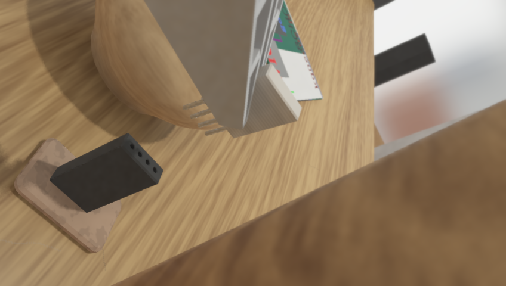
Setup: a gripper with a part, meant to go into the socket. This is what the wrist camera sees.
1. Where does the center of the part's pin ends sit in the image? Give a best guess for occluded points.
(195,121)
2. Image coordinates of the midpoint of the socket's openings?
(144,158)
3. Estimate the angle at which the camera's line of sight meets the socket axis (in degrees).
52
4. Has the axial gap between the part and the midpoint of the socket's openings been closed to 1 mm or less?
no
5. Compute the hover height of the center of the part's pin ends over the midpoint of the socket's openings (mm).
14.7
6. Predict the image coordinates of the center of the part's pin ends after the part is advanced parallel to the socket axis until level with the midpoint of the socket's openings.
(143,145)
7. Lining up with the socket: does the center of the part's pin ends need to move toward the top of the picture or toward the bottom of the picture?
down
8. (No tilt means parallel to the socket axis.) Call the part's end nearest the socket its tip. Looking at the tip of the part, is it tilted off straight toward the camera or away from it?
Away
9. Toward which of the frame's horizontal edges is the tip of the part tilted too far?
Toward the top edge
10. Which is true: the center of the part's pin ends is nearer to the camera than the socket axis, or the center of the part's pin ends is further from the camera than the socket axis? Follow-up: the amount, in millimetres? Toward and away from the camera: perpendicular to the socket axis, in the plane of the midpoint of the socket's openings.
1.6 mm further
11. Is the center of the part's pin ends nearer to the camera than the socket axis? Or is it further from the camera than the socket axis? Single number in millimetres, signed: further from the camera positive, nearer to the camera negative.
+1.6
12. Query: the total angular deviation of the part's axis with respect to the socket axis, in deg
12
